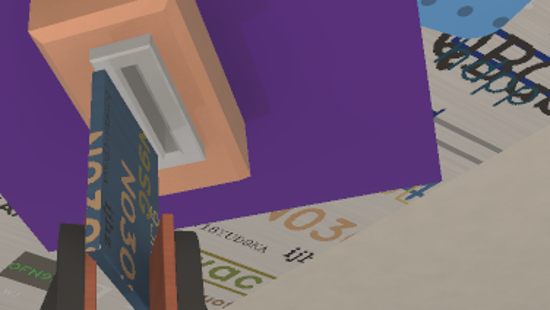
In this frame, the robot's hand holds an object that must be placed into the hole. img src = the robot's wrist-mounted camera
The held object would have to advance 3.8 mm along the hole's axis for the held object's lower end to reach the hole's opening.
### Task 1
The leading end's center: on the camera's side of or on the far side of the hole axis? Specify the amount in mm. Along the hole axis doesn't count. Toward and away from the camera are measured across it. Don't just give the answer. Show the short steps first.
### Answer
Leading end at [126, 115], hole at [151, 115]
Gap along the axis ≈ 3.8 mm
Pushed straight in, it lands at [126, 97]
Its miss has a component of 18.0 px towards the camera
Scale that way ≈ 3.82 px/mm
Offset = 18.0 / 3.82 = 4.7 mm
Answer: Camera's side, 4.7 mm

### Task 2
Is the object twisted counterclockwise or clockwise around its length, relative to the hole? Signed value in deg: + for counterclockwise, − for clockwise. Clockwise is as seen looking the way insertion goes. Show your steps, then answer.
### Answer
Across its leading end, its midline runs from [120, 116] to [132, 113]
Matched to the hole, that would run from [120, 116] to [133, 114]
So it's rolled about 2° counterclockwise
Answer: +2

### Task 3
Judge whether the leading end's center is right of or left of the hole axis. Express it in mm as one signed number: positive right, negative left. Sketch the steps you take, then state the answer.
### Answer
Leading end at [126, 115], hole at [151, 115]
Gap along the axis ≈ 3.8 mm
Pushed straight in, it lands at [126, 97]
Its miss has a component of 24.2 px left
Scale that way ≈ 6.0 px/mm
Offset = 24.2 / 6.0 = 4.0 mm
Answer: -4.0

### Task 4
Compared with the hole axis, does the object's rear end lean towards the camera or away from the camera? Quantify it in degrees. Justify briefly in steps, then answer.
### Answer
Leading end at [126, 115]
30 mm back along its center line: [125, 277]
If it were straight, that would be at [128, 277]
The difference has a component of 0.5 px away from the camera
At about 3.38 px/mm, that's 0.5 / 3.38 = 0.1 mm
Its rear end leans asin(0.1 / 30) = 0° that way
Answer: 0°

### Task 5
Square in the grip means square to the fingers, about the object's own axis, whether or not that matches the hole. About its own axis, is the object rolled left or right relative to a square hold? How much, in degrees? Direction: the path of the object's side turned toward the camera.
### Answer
Left, 28°
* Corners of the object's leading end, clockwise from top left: [92, 71], [104, 68], [157, 154], [146, 157]
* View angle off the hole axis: 51°
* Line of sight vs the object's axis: 51°
